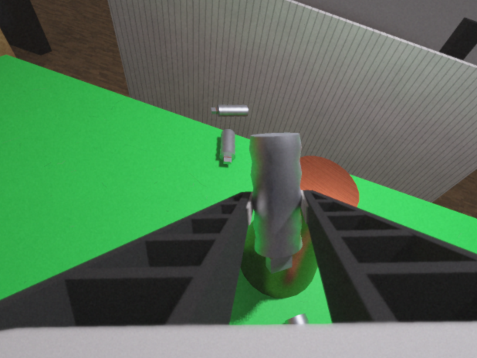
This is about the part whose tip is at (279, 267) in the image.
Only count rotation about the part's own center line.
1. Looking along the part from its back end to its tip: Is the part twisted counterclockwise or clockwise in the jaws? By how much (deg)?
counterclockwise, 26°
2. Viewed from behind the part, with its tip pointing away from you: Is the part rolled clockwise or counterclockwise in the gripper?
counterclockwise
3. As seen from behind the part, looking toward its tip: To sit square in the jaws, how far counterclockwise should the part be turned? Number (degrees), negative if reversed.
-26
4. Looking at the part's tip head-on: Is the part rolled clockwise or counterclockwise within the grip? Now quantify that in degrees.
clockwise, 26°
